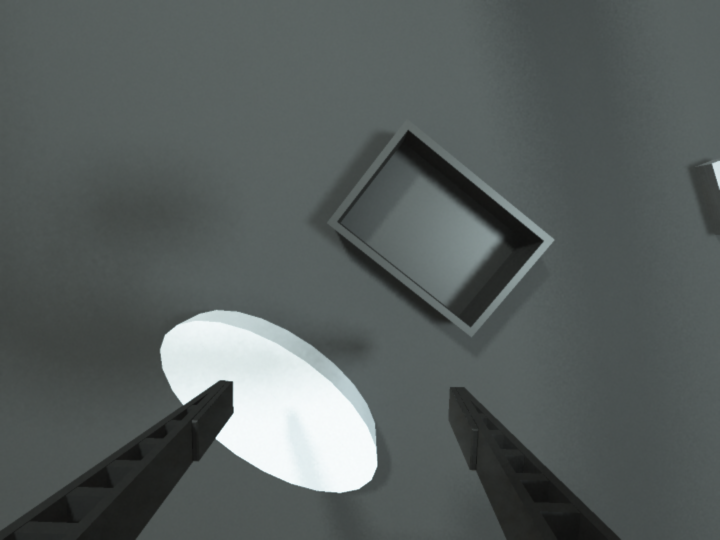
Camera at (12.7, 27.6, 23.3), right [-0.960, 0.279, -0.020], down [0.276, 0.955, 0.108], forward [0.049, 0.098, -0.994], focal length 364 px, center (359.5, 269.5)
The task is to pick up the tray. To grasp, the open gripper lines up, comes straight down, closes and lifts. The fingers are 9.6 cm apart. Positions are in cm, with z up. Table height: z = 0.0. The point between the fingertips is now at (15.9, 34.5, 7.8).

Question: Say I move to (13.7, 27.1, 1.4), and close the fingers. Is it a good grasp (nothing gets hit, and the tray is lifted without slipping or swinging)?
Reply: Yes.
